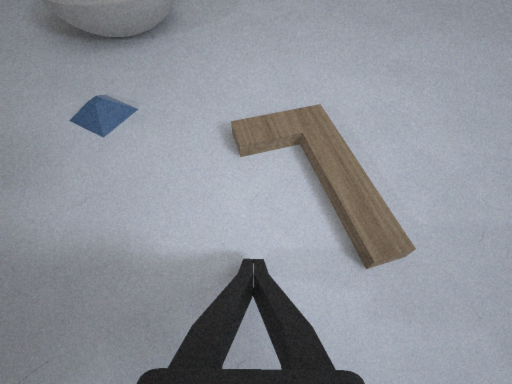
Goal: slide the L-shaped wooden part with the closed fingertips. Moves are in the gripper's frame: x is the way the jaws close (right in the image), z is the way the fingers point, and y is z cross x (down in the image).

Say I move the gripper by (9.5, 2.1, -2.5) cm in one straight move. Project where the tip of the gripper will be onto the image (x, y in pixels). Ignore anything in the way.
(440, 333)

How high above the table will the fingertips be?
1.3 cm

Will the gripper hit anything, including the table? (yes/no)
no

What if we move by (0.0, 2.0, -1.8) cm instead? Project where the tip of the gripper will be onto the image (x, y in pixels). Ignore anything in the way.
(252, 320)

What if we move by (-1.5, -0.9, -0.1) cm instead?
(227, 255)
